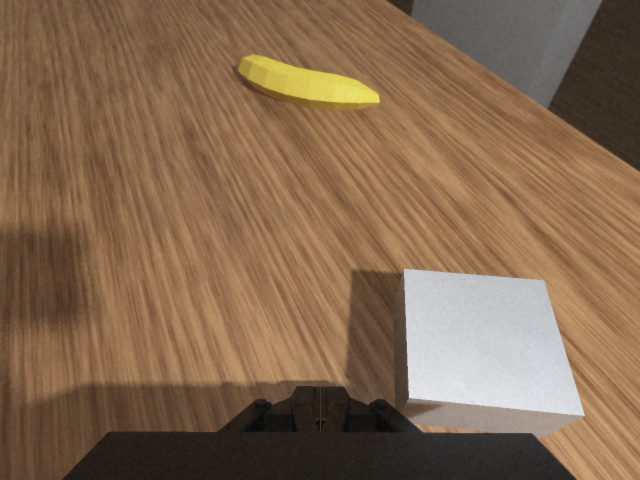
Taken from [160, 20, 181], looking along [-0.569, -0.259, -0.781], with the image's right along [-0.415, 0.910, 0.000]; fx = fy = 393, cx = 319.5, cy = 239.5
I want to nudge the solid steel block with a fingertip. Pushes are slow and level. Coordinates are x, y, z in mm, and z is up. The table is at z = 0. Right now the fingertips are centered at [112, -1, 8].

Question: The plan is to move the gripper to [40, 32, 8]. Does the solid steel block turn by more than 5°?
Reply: Yes.
